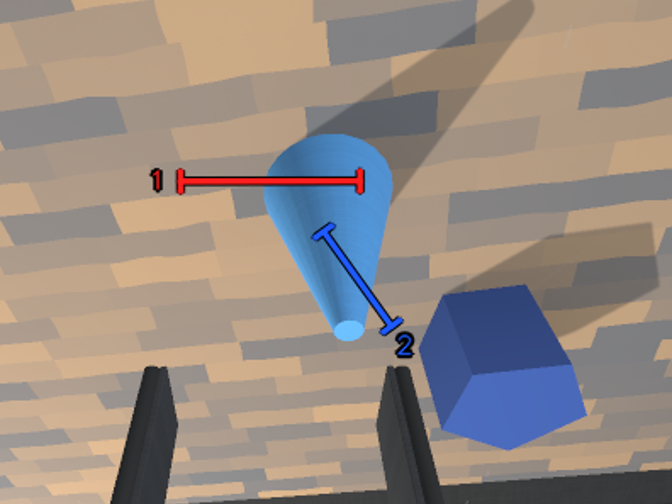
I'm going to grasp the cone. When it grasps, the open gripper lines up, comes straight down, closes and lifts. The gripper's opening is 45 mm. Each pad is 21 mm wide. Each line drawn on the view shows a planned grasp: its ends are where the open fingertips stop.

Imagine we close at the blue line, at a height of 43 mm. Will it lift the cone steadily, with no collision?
Yes
